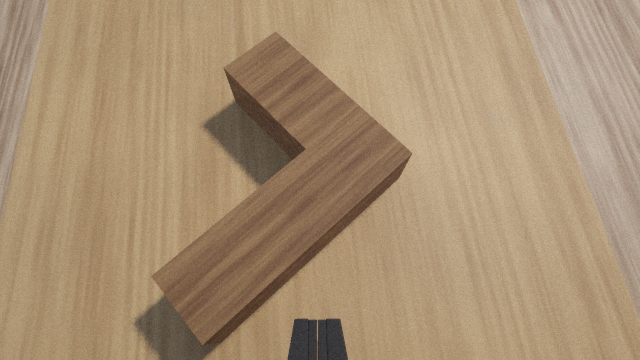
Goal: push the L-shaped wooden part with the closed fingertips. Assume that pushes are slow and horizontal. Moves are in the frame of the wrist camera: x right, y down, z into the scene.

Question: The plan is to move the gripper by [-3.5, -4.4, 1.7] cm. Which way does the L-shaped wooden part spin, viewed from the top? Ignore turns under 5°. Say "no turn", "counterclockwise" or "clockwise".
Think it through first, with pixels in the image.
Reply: The push goes from [317, 347] to [221, 206].
In the image, it goes mostly up.
The center of mass is at [292, 176]. Projected to the push's height, it's at [291, 172].
The push's line passes left of the center of mass.
Pushing up, left of the center of mass, turns it clockwise.
Answer: clockwise

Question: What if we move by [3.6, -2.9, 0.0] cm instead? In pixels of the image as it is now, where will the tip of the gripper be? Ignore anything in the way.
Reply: [431, 255]

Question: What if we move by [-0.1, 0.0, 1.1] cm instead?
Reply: [315, 333]
